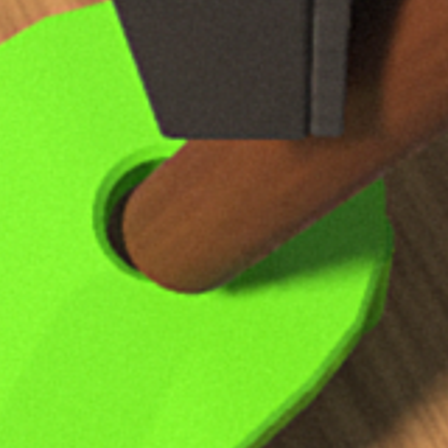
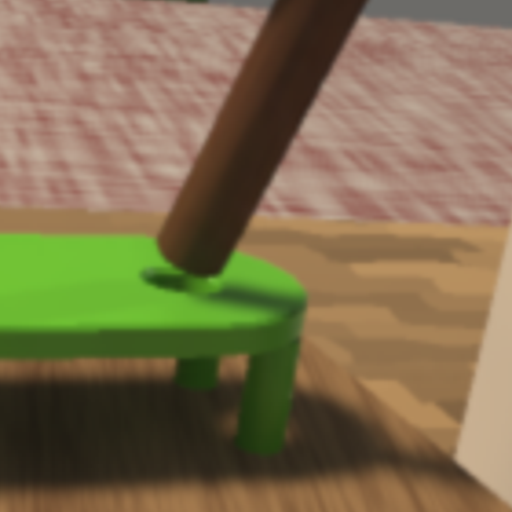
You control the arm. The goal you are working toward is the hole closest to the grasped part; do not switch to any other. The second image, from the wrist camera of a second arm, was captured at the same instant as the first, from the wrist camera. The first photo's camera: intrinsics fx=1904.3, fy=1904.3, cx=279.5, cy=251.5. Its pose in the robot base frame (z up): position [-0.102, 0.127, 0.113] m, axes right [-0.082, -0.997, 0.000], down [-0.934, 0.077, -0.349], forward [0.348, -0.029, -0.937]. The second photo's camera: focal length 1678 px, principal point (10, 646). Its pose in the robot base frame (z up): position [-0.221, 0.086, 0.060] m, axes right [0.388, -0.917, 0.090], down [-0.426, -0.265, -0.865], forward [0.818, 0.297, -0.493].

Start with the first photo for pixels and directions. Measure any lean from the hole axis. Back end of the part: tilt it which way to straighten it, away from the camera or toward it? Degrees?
Away from the camera, 9°

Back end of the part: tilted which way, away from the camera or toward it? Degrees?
Toward the camera, 9°

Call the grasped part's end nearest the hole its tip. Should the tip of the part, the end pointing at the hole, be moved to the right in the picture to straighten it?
Yes

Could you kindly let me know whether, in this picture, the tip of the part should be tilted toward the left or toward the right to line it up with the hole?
The tip should be tilted toward the right.

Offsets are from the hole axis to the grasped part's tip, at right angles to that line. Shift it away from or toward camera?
Away

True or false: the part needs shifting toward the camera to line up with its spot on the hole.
False
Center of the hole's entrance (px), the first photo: (167, 213)
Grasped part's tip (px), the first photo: (184, 232)
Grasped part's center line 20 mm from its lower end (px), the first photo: (315, 126)
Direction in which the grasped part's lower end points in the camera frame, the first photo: [-0.35, 0.24, 0.91]
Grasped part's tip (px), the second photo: (188, 257)
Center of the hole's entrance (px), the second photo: (182, 279)
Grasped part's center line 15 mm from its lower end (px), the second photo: (256, 124)
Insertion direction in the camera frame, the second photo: [-0.09, 0.87, 0.49]
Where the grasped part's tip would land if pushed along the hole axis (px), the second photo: (184, 287)
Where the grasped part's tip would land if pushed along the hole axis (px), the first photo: (187, 251)

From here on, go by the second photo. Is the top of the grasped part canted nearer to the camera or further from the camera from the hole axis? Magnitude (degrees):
13° nearer

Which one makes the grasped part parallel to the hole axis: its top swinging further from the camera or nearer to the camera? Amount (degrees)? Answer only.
13° further
